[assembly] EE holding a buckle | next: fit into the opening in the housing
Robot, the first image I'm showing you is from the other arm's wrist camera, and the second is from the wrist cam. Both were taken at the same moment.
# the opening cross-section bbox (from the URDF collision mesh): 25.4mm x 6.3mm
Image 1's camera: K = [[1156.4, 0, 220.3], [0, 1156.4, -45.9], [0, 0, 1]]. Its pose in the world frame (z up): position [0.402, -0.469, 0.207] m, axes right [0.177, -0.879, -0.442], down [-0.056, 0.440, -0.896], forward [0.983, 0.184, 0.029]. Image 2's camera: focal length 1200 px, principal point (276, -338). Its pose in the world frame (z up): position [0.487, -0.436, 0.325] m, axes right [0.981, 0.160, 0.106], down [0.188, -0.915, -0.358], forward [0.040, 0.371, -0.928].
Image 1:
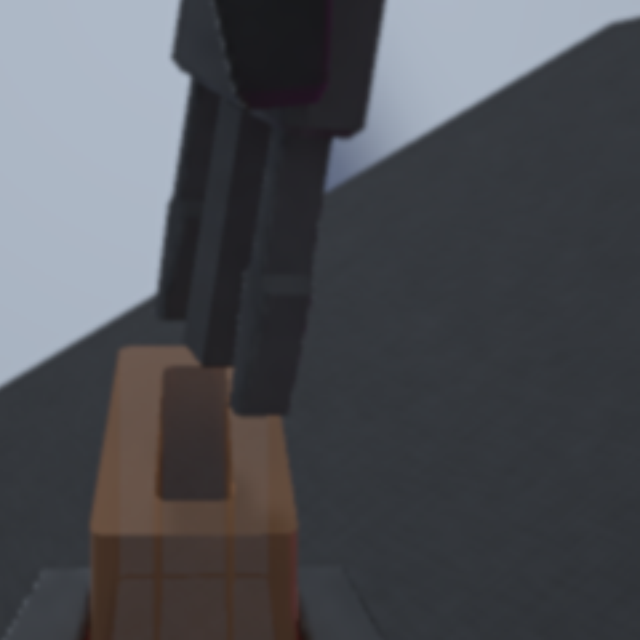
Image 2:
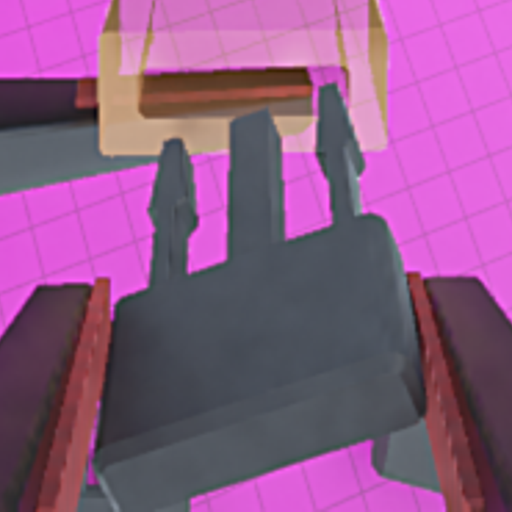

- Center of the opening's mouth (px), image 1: (194, 424)
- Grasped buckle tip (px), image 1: (215, 359)
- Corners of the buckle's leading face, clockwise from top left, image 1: (152, 311), (197, 311), (290, 415), (237, 417)
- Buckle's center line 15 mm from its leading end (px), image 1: (241, 193)
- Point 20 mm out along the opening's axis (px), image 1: (195, 198)
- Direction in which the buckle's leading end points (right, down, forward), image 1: [-0.15, 0.99, 0.05]
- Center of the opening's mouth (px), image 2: (243, 92)
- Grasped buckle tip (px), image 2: (255, 128)
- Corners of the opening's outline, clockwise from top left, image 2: (136, 68), (350, 65), (350, 115), (137, 119)
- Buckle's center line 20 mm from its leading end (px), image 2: (257, 253)
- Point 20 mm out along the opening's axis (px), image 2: (242, 180)
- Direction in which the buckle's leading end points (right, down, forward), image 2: [-0.02, -0.24, 0.97]
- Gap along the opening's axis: 5.3 mm
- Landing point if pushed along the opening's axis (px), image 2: (255, 106)
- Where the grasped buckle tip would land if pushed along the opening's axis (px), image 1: (215, 417)

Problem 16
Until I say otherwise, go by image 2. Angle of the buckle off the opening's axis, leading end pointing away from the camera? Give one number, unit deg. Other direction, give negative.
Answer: -9

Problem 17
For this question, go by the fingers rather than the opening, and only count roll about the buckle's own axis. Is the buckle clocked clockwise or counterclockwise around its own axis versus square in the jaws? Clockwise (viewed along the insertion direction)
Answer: Counterclockwise

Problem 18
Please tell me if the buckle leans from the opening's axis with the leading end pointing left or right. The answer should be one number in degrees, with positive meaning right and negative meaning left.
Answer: 0

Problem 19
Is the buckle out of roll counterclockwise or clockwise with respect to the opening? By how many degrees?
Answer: 21° counterclockwise

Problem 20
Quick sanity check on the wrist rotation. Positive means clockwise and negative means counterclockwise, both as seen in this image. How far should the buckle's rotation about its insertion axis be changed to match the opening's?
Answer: 21°

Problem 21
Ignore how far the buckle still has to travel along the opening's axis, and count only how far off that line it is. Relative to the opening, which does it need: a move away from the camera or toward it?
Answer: toward

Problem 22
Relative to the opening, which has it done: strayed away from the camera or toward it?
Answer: away
